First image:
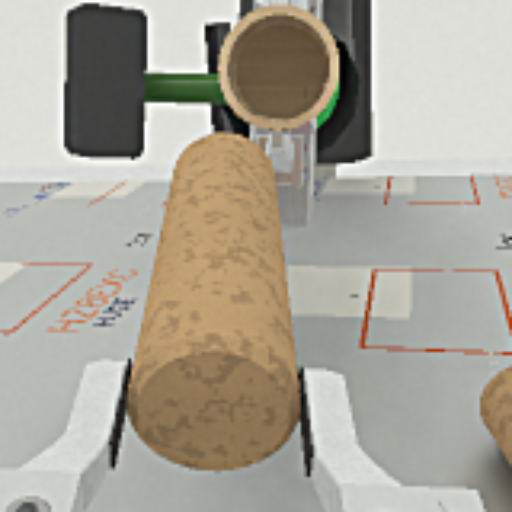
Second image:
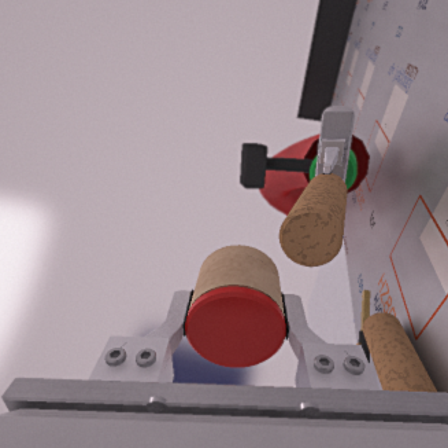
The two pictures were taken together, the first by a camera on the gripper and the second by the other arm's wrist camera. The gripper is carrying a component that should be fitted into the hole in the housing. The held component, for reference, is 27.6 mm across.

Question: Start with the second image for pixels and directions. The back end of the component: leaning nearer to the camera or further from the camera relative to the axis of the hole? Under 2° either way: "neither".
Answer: Further

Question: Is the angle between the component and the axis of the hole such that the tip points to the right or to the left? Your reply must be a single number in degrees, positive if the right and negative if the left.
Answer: -15

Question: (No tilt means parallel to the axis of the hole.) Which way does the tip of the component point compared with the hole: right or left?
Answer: Left
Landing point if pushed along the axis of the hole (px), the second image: (315, 256)
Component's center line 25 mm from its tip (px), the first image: (222, 220)
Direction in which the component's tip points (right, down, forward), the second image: [-0.32, 0.39, -0.86]
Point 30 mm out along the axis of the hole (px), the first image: (274, 62)
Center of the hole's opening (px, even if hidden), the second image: (238, 280)
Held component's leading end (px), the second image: (309, 239)
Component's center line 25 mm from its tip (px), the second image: (315, 222)
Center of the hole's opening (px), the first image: (278, 68)

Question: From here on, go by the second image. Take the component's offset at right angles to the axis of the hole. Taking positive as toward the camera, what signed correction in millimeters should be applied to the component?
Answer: -7 mm

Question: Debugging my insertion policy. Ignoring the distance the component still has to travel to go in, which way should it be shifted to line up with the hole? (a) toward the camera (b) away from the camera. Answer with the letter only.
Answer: b
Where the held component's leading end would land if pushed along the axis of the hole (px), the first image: (229, 175)
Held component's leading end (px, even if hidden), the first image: (223, 180)
